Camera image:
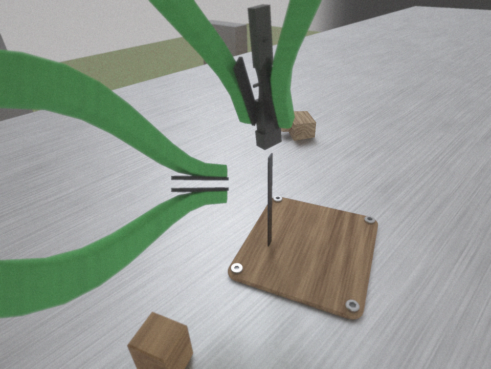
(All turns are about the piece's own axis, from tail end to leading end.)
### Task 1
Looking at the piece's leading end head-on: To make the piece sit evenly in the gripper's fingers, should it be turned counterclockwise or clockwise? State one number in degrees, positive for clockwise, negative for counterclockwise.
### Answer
29
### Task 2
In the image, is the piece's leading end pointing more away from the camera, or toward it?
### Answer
away
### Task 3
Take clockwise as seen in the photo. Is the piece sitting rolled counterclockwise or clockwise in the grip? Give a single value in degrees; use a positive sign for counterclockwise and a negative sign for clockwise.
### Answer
-29
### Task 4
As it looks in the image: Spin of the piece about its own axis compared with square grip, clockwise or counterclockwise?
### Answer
clockwise
